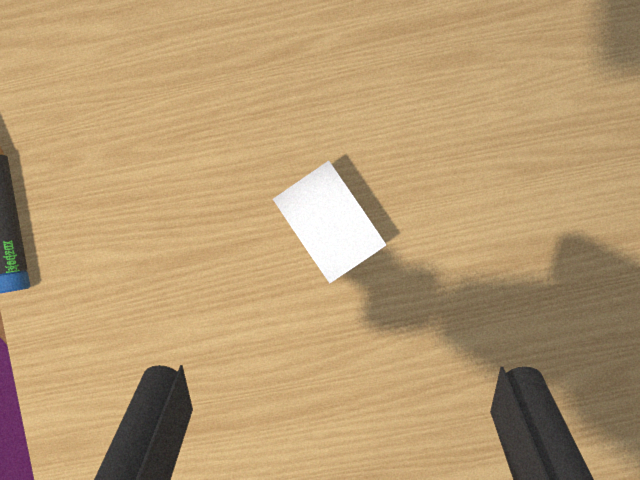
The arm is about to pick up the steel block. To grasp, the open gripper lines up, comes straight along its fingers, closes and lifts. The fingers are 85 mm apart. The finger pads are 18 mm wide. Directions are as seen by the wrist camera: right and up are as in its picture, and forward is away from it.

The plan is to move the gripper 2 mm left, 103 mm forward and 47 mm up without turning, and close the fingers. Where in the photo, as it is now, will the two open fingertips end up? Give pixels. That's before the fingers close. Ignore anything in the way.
(242, 228) and (414, 227)

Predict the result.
It's held firmly, and lifts cleanly.

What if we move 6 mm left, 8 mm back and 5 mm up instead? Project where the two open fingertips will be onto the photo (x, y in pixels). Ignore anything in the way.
(155, 378) and (482, 380)

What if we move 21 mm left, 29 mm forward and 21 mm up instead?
(150, 299) and (400, 299)

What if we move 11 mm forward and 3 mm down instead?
(199, 385) and (481, 387)
